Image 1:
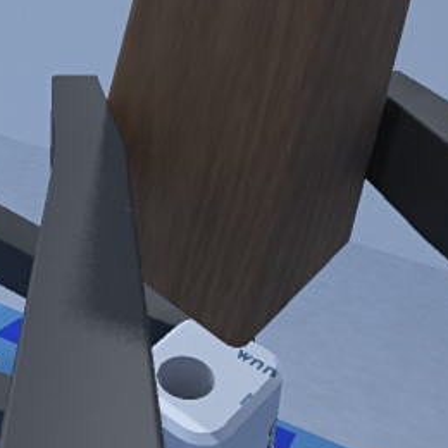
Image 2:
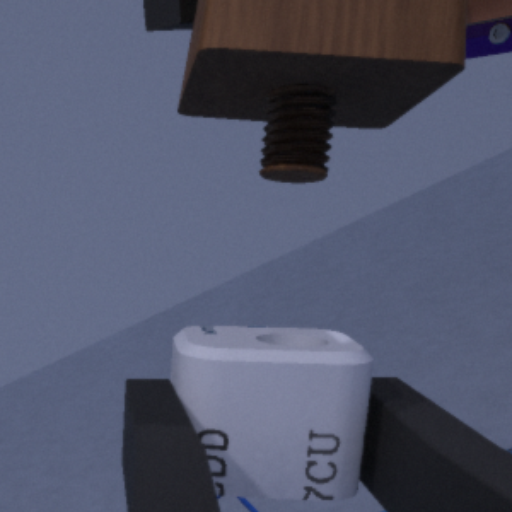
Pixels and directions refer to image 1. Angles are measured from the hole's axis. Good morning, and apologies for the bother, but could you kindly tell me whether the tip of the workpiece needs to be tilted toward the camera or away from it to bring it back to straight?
Toward
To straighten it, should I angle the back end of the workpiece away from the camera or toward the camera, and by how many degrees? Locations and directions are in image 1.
Away from the camera, 9 degrees
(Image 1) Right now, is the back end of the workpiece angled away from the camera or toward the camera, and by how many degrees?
Toward the camera, 9 degrees
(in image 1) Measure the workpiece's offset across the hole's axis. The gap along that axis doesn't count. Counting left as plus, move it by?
1 mm
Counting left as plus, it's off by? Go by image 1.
-1 mm
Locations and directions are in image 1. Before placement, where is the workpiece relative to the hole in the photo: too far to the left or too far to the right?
It's too far to the right.
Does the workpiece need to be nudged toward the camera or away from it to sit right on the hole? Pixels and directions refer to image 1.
Toward it
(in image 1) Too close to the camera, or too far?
Too far.
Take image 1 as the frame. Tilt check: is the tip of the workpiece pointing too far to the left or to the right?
left
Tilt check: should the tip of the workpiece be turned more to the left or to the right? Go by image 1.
right
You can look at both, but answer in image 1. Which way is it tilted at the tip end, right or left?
left
